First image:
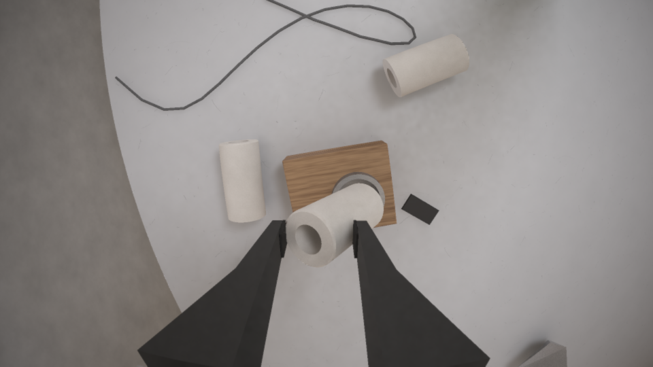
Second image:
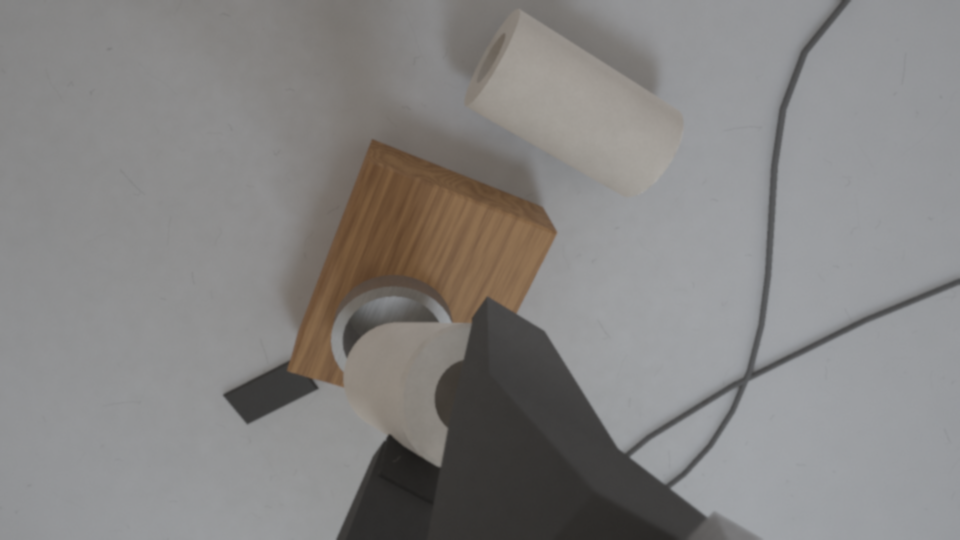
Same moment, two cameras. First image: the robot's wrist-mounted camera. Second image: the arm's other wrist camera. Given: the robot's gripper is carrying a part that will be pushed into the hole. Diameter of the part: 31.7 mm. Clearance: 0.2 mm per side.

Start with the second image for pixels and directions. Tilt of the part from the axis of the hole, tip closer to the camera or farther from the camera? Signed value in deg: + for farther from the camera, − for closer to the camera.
29

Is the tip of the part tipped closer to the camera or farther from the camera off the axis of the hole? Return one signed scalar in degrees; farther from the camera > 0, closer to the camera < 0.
29

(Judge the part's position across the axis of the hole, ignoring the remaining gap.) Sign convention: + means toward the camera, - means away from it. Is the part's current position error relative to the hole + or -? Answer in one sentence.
The error is -.
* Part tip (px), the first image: (361, 206)
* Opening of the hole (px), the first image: (358, 200)
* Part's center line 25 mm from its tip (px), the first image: (342, 218)
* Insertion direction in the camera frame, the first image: [0.00, -0.23, 0.97]
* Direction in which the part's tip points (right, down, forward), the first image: [0.53, -0.20, 0.82]
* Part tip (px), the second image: (397, 376)
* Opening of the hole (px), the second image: (393, 341)
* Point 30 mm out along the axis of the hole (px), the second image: (392, 396)
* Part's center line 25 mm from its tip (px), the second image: (422, 383)
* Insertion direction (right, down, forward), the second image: [-0.10, -0.41, 0.91]
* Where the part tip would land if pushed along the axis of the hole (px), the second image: (397, 344)
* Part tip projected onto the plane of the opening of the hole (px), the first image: (358, 198)

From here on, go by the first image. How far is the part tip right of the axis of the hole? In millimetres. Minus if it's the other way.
0.8

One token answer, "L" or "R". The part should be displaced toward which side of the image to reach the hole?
L
